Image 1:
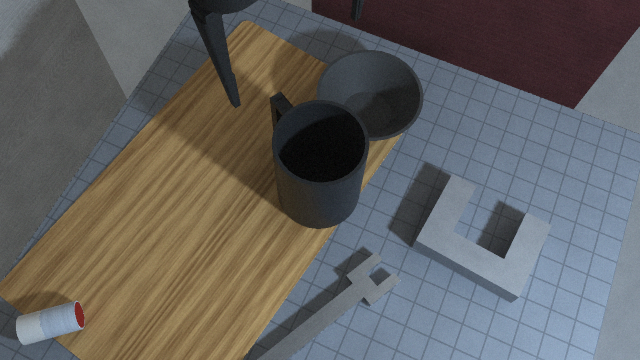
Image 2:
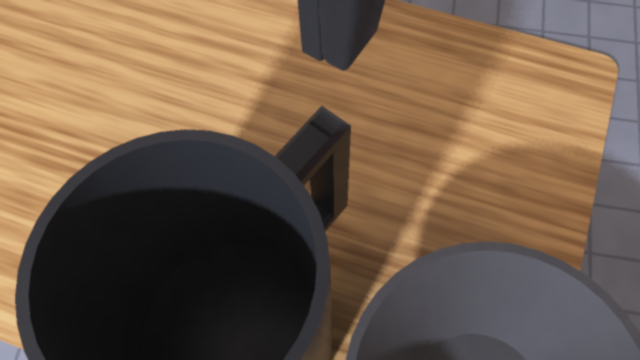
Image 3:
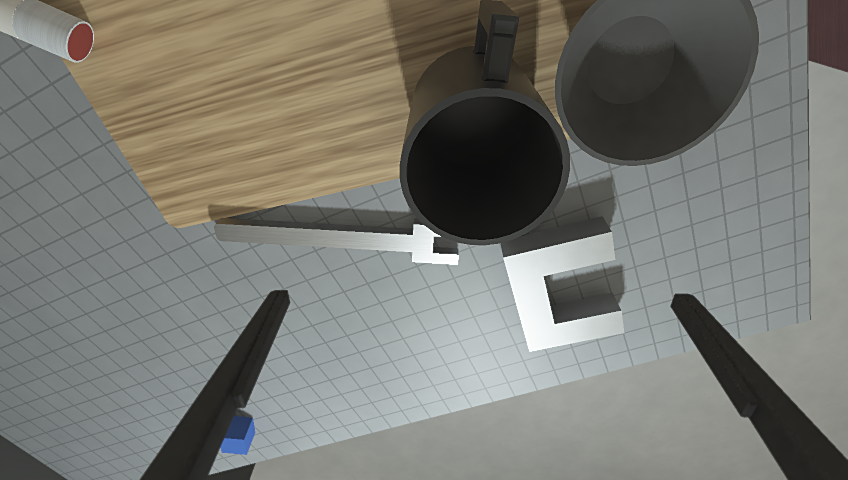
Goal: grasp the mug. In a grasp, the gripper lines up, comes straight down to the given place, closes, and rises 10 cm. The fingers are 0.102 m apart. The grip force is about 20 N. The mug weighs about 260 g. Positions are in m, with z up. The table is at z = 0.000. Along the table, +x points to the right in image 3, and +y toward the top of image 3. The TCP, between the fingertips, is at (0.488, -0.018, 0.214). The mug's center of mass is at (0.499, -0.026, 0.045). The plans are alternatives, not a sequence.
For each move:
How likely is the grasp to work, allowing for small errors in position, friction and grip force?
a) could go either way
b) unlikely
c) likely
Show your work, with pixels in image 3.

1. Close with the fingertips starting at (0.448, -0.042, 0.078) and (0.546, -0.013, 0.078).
Open fingertips: (385, 170) and (574, 120)
Their height above the table: 0.078 m
Way in: clear.
The fingers overlap it by 0.025 m from their tips.
Width at the pads: 0.080 m
Once gripped, the pads press on it head-on.
Weight: about 260 g
Center of mass: (477, 123), 0.004 m horizontally from the middle of where it's gripped
The pads can hold that.
Answer: c

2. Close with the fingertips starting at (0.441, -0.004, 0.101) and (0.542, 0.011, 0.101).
Open fingertips: (361, 114) and (587, 82)
Their height above the table: 0.101 m
Way in: clear.
The fingers overlap it by 0.003 m from their tips.
They only catch its edge, so the first finger pushes it aside.
Answer: b
